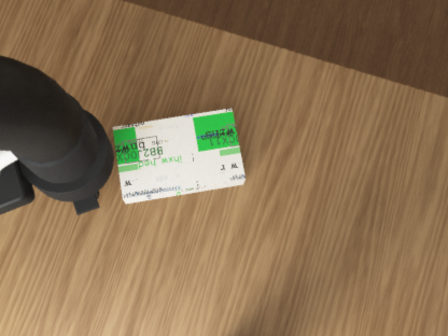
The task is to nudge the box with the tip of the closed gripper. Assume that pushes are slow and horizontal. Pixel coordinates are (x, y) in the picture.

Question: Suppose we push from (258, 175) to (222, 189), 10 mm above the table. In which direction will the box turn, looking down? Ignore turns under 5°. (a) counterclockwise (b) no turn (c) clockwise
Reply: c
